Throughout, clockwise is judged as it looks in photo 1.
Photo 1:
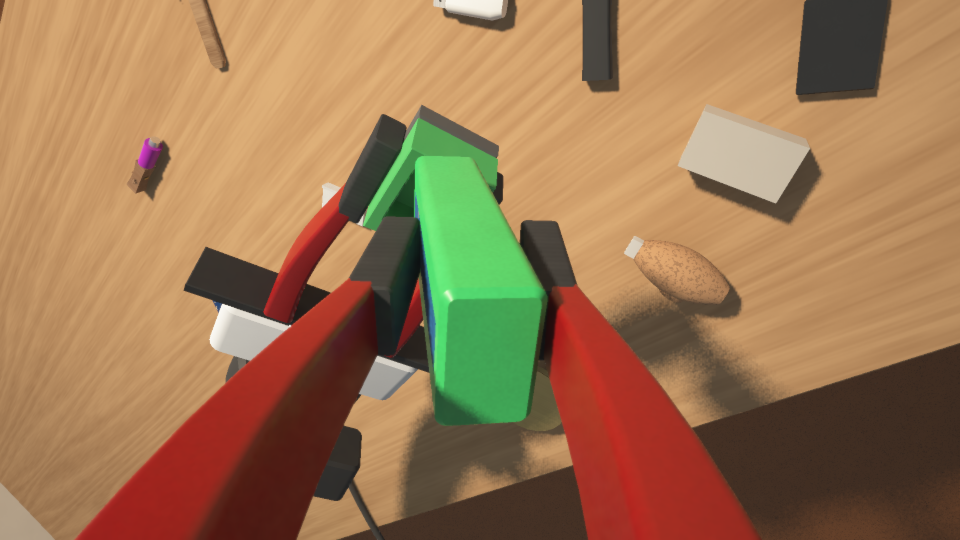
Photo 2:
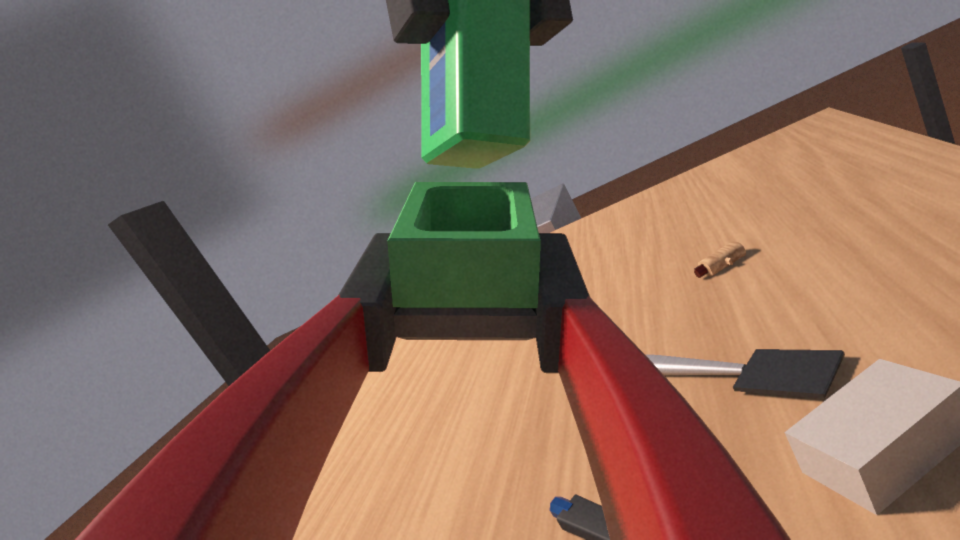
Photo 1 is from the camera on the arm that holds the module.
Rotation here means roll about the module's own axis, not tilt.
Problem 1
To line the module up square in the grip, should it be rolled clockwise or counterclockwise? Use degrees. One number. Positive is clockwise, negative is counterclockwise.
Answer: -3
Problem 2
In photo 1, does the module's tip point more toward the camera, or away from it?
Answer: away
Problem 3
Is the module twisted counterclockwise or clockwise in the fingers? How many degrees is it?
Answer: clockwise, 3°
